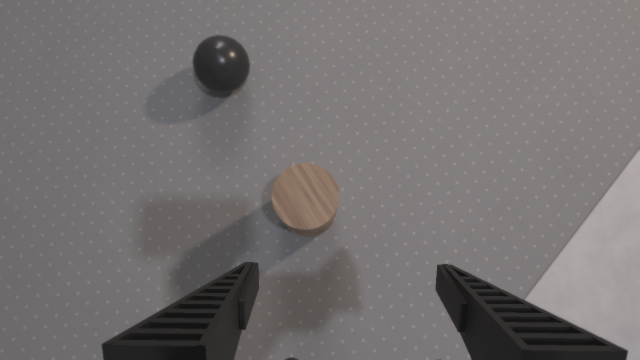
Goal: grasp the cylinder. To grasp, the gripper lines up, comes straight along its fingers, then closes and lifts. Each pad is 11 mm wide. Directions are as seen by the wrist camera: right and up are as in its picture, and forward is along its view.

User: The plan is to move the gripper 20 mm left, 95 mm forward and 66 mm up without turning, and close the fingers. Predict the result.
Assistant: The fingers miss it, and close on air.
